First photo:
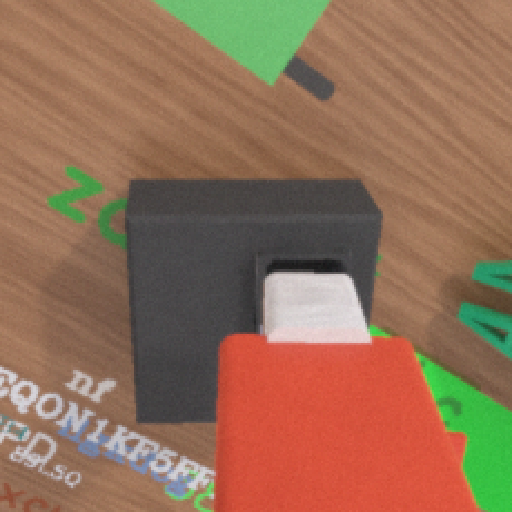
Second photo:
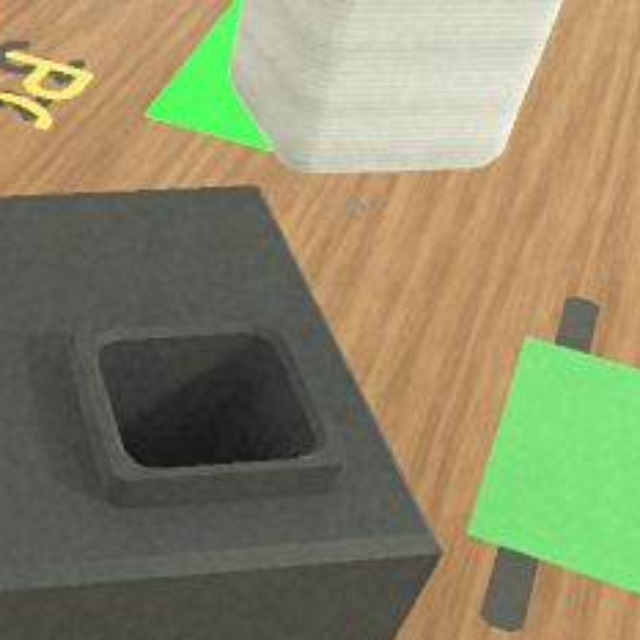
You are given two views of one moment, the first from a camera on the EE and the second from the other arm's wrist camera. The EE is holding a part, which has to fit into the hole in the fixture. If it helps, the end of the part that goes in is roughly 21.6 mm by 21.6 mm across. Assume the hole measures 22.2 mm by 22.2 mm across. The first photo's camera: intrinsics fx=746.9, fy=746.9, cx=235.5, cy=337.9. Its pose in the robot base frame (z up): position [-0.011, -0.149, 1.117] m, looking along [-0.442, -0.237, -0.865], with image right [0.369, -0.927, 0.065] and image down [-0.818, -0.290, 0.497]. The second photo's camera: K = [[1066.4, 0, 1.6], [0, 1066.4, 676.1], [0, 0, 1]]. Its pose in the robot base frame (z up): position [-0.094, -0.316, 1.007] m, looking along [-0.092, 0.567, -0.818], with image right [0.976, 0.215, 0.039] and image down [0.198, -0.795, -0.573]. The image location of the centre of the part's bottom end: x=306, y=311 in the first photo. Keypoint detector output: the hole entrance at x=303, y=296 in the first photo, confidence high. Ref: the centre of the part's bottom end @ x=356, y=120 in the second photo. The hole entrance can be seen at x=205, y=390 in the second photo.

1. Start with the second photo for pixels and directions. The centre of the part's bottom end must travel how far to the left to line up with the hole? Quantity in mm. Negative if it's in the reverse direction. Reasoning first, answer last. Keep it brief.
Tip at x=356, y=120, hole at x=205, y=390
Gap along the axis ≈ 28.7 mm
Pushed straight in, it lands at x=281, y=361
Its miss has a component of 66.0 px to the right
Scale that way ≈ 8.63 px/mm
Offset = 66.0 / 8.63 = 7.6 mm
Answer: +7.6
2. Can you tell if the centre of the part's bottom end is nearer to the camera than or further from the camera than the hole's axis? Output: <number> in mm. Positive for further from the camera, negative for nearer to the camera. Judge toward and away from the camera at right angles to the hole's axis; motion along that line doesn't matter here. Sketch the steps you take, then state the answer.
The second photo: tip at x=356, y=120, hole at x=205, y=390
The first photo: tip at x=306, y=311, hole at x=303, y=296
Let g be the gap along the axis, d the offset away from the second photo's camera, and s the offset to the right in the second photo
s ≈ 7.7 mm
In the second photo it looks 27.4 mm out along the axis: 0.78 g + 0.62 d - 0.02 s = 27.4
In the first photo it looks 3.6 mm out along the axis: 0.47 g - 0.62 d - 0.62 s = 3.6
Solving: g = 28.7 mm, d = 8.3 mm
Answer: +8.3
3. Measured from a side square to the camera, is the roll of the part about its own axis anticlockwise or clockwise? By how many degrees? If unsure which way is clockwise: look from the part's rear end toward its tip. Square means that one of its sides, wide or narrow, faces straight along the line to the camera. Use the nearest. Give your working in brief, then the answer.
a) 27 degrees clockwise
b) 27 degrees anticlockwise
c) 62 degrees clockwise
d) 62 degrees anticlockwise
Across its tip, its midline runs from x=255, y=123 to x=456, y=117
Square to the camera, that would run from x=252, y=101 to x=465, y=139
So it's rolled about 27° anticlockwise
Answer: b
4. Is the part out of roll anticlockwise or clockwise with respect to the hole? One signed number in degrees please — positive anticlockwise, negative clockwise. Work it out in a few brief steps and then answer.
Across its tip, its midline runs from x=255, y=123 to x=456, y=117
Matched to the hole, that would run from x=255, y=123 to x=456, y=117
So it's rolled about 0°
Answer: 0
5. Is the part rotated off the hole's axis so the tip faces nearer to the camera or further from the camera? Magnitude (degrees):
Nearer, 4 degrees
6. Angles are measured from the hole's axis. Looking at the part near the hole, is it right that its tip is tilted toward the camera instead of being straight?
Yes
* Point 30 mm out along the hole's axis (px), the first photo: x=320, y=349
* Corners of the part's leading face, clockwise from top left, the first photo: x=266, y=272, x=351, y=274, x=343, y=347, x=263, y=346
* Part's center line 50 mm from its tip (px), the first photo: x=326, y=431
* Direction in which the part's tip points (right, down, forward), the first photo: [0.00, -0.49, 0.87]
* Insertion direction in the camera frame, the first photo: [-0.07, -0.50, 0.87]
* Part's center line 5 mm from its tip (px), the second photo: x=372, y=64
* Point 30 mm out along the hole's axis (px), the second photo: x=268, y=133
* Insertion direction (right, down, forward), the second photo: [-0.04, 0.57, 0.82]
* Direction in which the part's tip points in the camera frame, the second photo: [-0.04, 0.63, 0.78]
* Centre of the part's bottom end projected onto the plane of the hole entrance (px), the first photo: x=291, y=263
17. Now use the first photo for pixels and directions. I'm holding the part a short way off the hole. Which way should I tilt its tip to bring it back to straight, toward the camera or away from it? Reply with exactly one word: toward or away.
toward
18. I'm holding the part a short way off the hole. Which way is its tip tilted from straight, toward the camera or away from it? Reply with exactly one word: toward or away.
away
